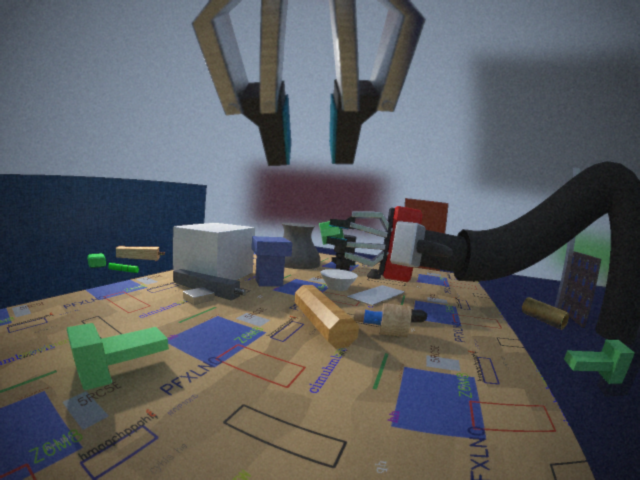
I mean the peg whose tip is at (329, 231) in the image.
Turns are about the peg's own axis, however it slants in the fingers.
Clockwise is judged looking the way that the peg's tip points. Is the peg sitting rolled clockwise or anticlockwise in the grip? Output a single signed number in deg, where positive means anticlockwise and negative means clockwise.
-20
